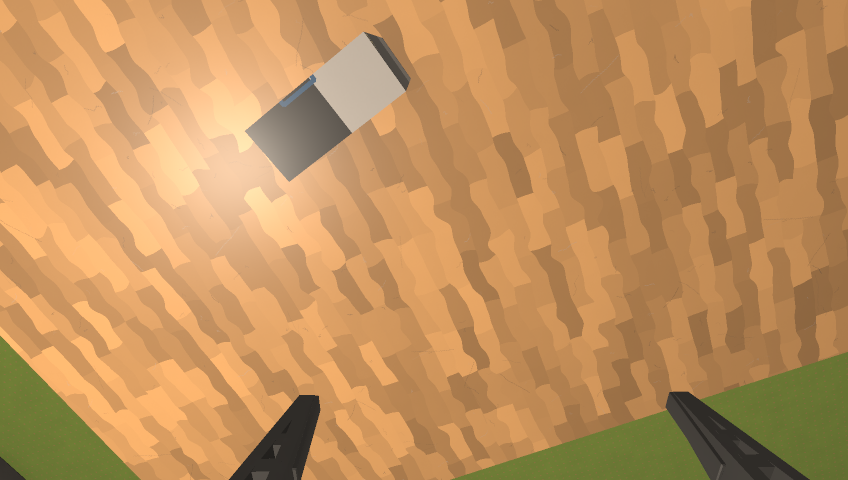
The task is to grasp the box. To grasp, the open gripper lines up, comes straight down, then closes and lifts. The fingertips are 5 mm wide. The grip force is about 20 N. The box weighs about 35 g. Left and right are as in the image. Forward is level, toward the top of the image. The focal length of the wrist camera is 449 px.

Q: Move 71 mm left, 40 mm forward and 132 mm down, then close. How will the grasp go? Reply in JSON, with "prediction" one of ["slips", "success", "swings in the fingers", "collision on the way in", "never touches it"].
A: {"prediction": "slips"}

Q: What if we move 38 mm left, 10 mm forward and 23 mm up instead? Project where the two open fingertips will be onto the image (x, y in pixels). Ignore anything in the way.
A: [98, 449] and [544, 445]

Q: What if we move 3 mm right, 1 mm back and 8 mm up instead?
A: [326, 429] and [696, 425]
